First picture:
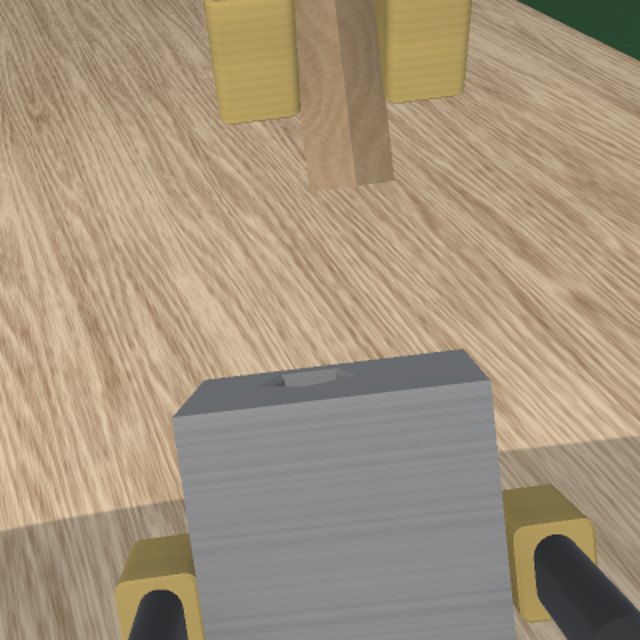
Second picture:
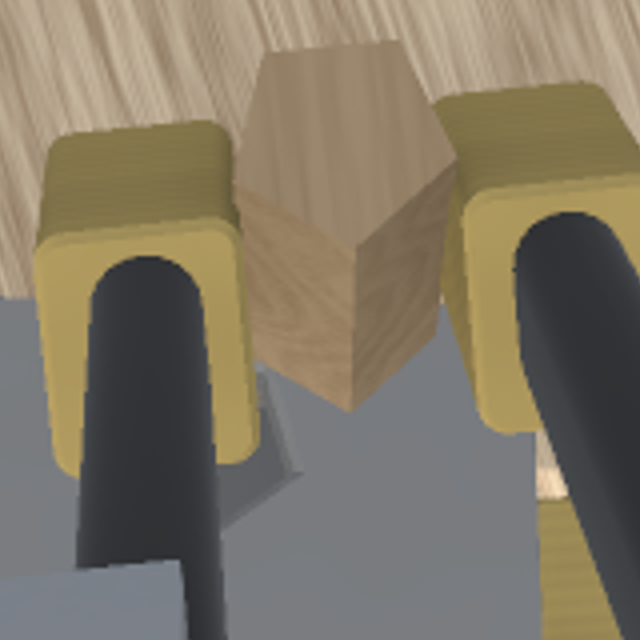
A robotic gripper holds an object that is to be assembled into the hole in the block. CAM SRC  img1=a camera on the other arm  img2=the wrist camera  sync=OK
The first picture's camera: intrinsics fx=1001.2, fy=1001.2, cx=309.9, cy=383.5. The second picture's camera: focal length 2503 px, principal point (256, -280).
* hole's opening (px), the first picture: (308, 377)
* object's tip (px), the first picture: (350, 186)
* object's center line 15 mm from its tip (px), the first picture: (337, 77)
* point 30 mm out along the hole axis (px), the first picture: (281, 172)
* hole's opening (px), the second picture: (208, 439)
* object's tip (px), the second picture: (338, 315)
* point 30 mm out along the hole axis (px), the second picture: (191, 297)
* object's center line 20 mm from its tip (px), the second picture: (340, 211)
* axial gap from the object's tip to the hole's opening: 26.8 mm
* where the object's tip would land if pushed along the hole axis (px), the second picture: (337, 440)
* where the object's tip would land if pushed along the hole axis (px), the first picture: (372, 370)

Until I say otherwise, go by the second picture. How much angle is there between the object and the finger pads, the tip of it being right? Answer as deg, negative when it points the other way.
0

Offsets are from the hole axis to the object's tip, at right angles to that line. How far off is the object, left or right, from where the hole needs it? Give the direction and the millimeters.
9.5 mm right

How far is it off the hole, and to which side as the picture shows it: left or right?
9.5 mm to the right

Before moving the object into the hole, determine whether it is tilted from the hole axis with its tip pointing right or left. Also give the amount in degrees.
0°

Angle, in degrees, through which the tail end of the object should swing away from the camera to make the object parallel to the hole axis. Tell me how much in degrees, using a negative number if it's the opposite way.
2

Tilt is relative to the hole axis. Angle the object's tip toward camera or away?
toward

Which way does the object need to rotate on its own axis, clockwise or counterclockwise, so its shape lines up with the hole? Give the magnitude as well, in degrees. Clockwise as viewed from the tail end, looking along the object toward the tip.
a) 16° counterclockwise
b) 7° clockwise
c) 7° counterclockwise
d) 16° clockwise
b

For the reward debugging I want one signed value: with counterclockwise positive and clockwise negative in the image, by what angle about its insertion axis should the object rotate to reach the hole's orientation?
-7°

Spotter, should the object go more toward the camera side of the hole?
No

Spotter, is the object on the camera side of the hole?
Yes

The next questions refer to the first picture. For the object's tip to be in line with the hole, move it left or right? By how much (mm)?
9.5 mm left

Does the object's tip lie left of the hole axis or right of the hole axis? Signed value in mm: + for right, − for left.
9.5
